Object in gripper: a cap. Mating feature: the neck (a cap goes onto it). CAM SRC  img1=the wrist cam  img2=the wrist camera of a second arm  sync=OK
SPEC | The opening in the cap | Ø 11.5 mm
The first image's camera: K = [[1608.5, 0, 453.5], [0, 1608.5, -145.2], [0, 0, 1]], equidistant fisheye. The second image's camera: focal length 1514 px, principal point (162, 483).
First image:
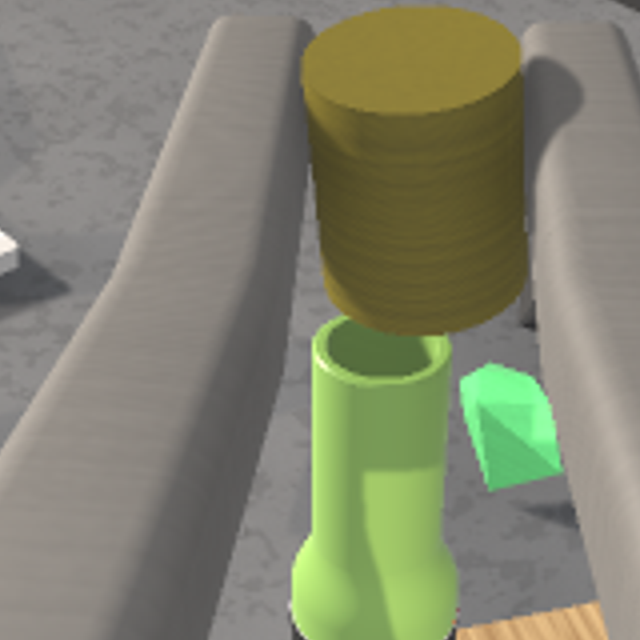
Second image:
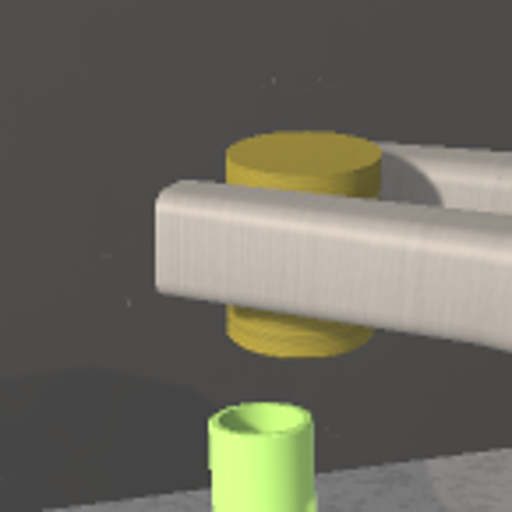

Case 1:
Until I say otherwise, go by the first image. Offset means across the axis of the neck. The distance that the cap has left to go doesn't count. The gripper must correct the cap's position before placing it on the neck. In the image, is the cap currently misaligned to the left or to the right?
To the right
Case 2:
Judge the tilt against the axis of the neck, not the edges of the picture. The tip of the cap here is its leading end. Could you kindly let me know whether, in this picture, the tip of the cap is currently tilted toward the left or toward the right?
The tip is tilted toward the right.
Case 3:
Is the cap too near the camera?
Yes
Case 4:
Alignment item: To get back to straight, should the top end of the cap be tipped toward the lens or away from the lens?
The top end should be tipped 4.8° away from the lens.
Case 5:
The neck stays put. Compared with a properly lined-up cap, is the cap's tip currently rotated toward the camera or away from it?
The tip is rotated 4.8° away from the camera.
